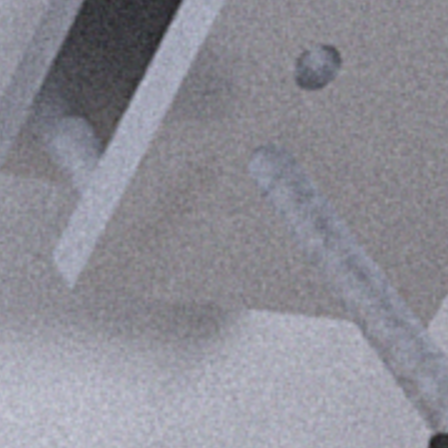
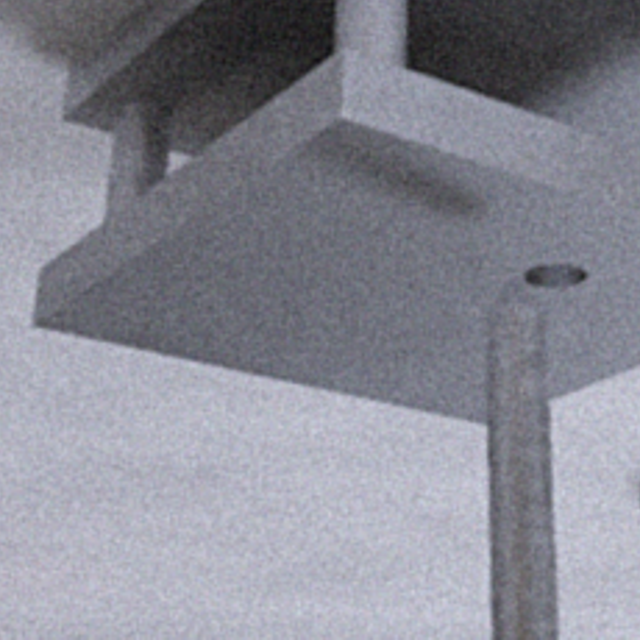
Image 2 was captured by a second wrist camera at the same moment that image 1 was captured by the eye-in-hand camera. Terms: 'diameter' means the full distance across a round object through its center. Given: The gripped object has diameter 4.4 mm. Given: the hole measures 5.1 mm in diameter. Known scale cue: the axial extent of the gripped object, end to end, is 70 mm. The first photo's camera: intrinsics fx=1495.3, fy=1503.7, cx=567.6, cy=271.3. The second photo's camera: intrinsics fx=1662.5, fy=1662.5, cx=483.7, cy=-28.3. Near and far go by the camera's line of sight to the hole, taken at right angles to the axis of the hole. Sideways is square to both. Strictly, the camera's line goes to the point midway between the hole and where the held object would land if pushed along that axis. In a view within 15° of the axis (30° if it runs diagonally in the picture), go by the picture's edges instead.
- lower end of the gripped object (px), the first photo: [258, 149]
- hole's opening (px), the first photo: [317, 68]
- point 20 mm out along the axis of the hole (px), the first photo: [428, 190]
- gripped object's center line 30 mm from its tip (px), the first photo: [415, 361]
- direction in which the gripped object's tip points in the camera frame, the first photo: [-0.54, -0.61, 0.58]
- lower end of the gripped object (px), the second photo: [514, 282]
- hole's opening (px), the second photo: [555, 276]
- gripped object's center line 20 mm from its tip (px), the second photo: [523, 568]
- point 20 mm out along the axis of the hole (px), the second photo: [563, 542]
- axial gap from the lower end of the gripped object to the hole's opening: 3.8 mm
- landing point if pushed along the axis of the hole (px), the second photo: [513, 233]
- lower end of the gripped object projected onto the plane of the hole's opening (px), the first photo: [240, 126]
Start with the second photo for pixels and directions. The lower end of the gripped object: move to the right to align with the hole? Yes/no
yes
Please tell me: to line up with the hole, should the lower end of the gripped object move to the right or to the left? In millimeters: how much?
right, 3.0 mm
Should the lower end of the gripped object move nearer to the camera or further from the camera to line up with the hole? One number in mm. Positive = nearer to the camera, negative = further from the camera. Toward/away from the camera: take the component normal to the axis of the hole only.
-8.5
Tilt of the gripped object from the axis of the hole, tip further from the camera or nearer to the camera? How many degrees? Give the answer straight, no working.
further, 2°
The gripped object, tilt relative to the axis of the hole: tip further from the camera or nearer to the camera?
further
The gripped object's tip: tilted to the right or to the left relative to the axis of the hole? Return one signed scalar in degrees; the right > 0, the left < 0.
-1
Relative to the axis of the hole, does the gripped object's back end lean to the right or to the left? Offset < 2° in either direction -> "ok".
ok
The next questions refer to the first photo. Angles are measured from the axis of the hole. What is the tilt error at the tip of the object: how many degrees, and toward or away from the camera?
2° away from the camera
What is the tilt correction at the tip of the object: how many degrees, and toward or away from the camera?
2° toward the camera
